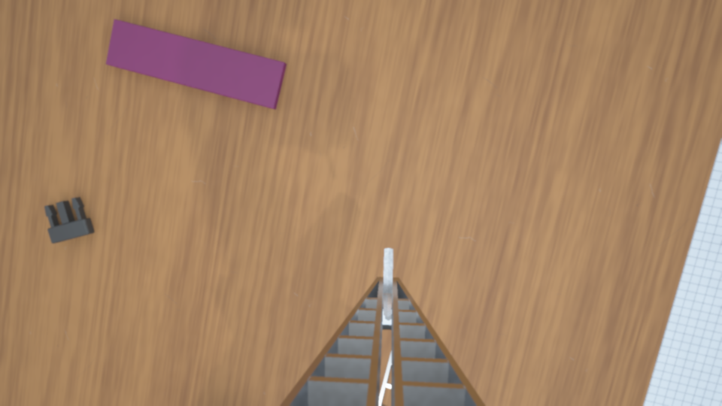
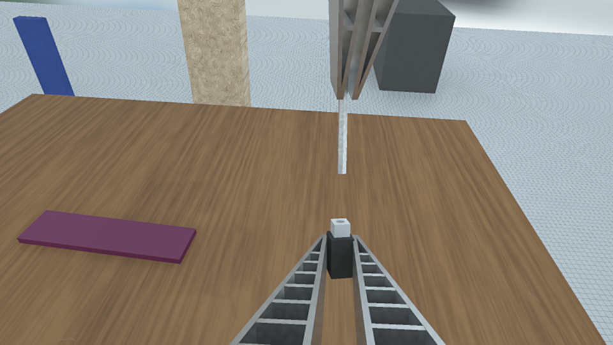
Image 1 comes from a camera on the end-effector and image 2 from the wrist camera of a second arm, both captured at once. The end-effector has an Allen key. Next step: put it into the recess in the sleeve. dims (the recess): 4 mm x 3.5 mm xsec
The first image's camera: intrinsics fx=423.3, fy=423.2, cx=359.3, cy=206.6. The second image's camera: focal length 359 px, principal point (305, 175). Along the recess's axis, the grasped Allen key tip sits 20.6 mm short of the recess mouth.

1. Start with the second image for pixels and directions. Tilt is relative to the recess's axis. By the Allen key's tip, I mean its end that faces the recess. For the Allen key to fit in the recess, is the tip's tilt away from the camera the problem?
No
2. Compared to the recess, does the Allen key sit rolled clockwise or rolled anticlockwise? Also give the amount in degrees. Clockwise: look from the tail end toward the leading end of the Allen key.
Can't tell exactly from this view: probably between 12° clockwise and 18° anticlockwise. I'd look again from closer, or from another side.
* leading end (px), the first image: (387, 313)
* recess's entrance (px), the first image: (388, 316)
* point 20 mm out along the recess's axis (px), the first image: (387, 313)
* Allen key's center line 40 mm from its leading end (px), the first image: (387, 291)
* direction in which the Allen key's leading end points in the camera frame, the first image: [0.05, 0.43, 0.90]
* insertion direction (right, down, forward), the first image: [0.09, 0.33, 0.94]
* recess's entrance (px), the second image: (340, 221)
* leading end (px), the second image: (341, 173)
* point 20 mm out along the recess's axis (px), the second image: (341, 175)
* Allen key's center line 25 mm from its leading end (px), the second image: (342, 112)
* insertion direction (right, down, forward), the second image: [0.00, 0.98, 0.22]
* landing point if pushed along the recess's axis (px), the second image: (340, 221)
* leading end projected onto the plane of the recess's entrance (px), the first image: (388, 316)
